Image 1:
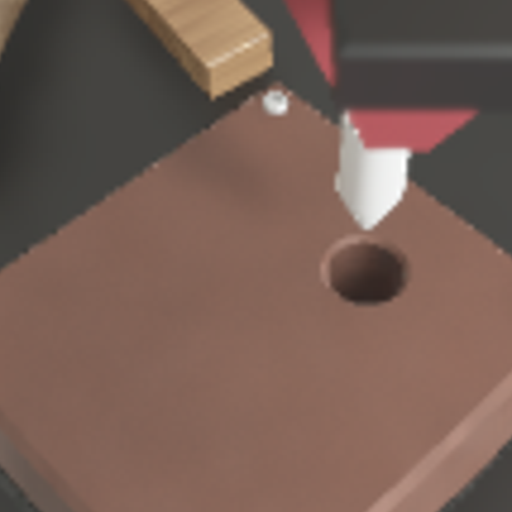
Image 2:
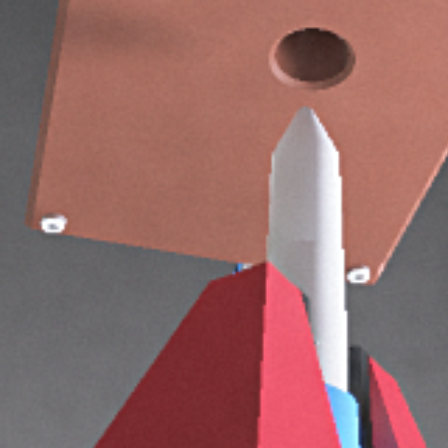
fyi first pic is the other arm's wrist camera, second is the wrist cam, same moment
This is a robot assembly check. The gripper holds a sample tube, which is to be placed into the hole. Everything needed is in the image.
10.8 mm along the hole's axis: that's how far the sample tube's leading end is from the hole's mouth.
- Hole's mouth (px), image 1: (365, 269)
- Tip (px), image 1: (366, 222)
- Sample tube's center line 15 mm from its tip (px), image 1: (374, 155)
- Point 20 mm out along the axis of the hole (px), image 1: (376, 186)
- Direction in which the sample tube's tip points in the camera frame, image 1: [-0.02, 0.65, 0.76]
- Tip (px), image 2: (305, 112)
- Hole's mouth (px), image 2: (312, 60)
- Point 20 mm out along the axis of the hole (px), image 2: (312, 166)
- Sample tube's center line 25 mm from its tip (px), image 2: (304, 275)
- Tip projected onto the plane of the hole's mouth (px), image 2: (305, 58)
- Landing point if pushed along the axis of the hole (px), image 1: (360, 265)
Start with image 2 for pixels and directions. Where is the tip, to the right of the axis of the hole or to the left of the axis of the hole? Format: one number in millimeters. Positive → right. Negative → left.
-1.0
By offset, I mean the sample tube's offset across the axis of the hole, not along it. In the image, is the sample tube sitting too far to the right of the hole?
No
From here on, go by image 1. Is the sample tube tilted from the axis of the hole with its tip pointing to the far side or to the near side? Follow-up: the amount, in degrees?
0°
